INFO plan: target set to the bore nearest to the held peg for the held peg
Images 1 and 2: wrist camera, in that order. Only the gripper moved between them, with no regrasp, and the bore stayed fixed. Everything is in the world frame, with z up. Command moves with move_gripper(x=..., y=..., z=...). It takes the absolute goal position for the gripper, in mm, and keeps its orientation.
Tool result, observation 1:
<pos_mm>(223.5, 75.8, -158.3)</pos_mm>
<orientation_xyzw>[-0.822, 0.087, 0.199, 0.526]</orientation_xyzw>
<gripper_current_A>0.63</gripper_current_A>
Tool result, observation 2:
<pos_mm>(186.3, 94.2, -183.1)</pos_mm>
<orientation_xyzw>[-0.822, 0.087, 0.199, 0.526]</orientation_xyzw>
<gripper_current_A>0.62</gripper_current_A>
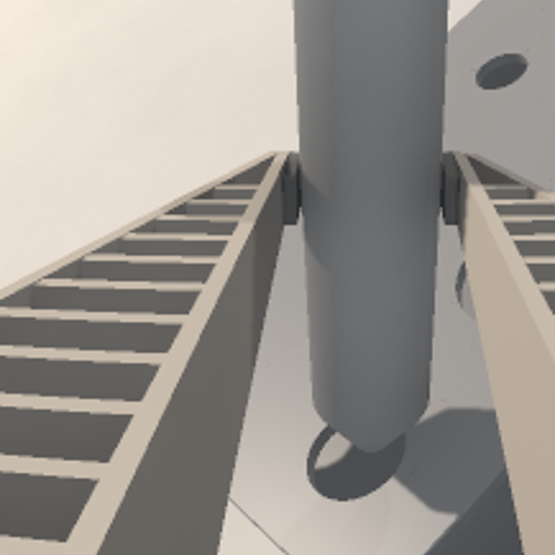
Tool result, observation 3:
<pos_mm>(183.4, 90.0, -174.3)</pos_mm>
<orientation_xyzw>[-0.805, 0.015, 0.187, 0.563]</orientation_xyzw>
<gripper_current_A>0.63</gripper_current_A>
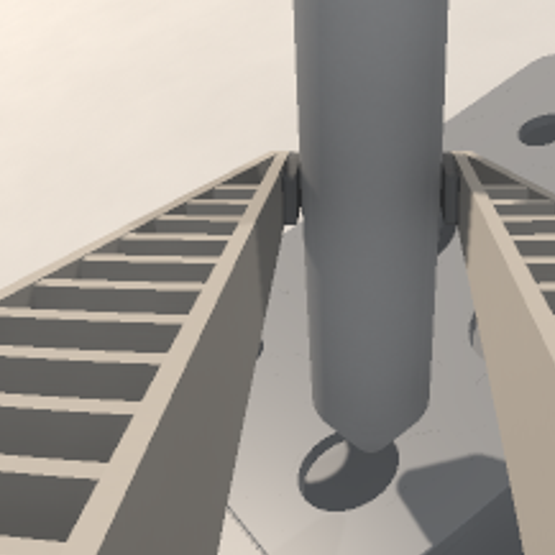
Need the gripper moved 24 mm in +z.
move_gripper(x=183.4, y=90.0, z=-150.3)
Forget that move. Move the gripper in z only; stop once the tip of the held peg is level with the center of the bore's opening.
move_gripper(x=183.4, y=90.0, z=-183.2)
